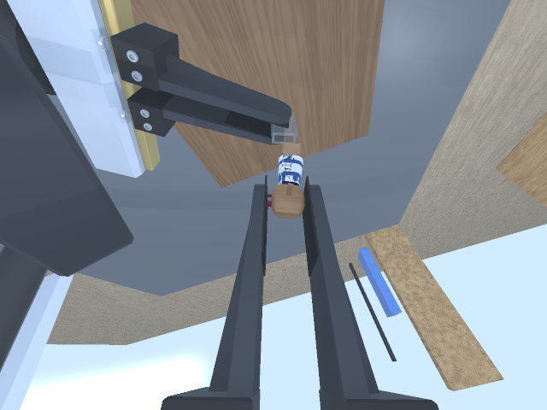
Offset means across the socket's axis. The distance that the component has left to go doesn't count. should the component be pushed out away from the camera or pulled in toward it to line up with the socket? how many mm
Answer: pulled in toward the camera, 3.1 mm

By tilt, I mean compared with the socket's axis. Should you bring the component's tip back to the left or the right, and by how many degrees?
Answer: The left, 7°

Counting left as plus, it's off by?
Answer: -3.9 mm

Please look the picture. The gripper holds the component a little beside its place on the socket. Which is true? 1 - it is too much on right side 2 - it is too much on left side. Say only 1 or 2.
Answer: 1

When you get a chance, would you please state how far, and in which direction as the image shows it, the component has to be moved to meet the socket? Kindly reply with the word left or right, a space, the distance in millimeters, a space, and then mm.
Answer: left 3.9 mm
